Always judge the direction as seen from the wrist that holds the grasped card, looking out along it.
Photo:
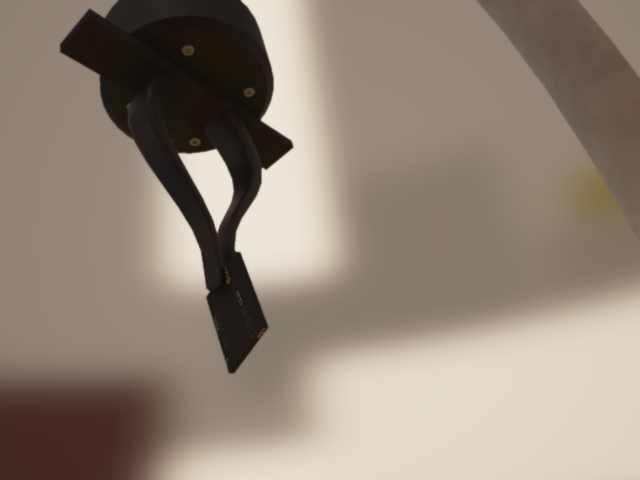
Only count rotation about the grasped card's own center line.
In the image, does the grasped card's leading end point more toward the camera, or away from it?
toward
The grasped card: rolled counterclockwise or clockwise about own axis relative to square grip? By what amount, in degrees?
clockwise, 15°
